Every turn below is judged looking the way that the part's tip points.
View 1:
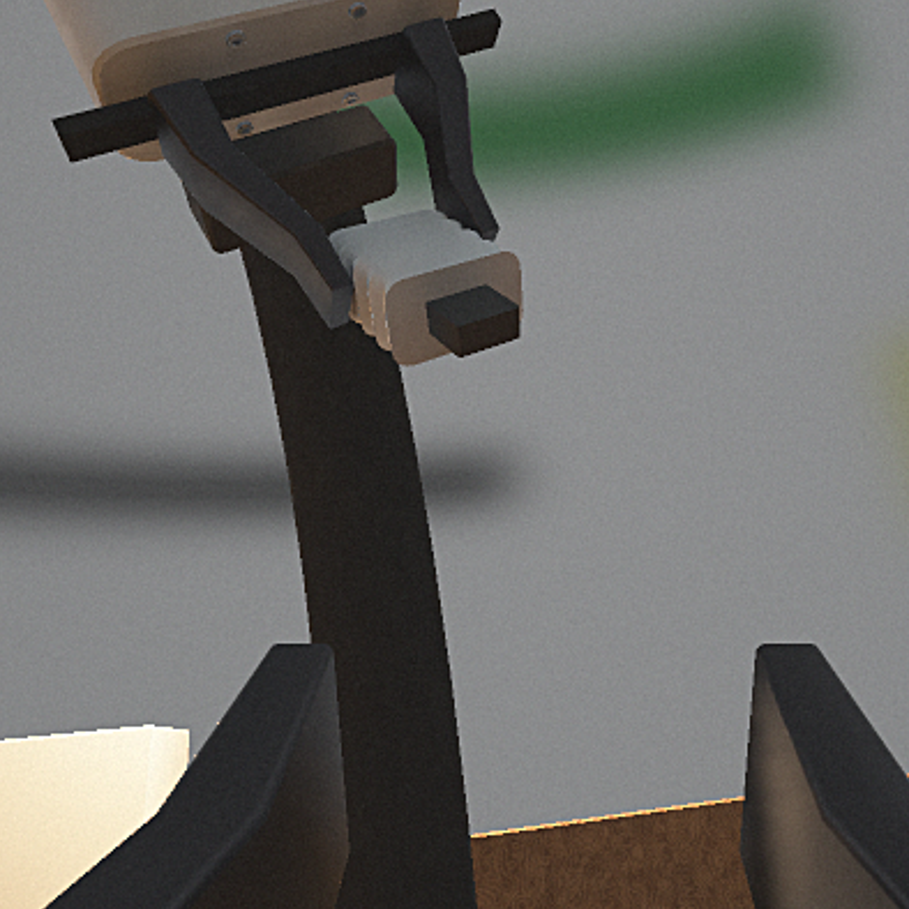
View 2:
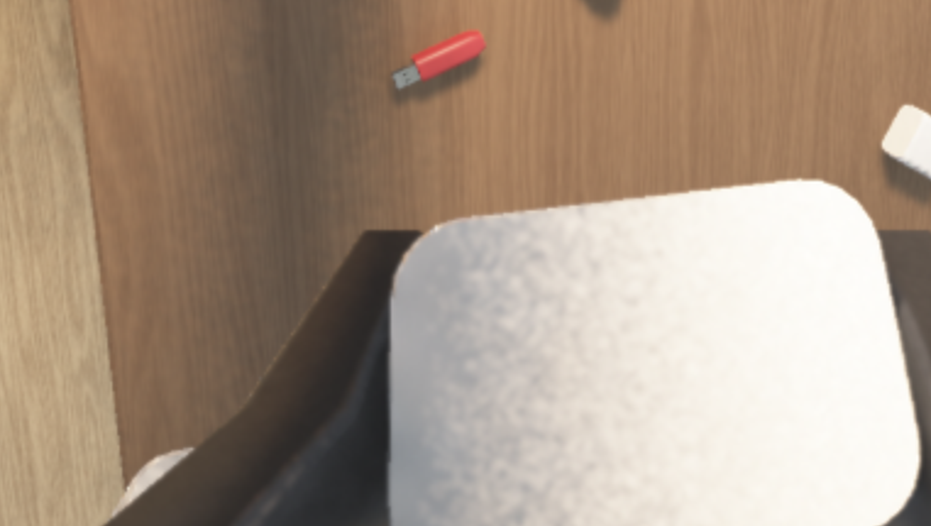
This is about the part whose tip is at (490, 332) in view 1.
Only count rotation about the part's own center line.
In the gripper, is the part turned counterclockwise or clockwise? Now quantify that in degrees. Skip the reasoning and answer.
Counterclockwise, 6.2 deg
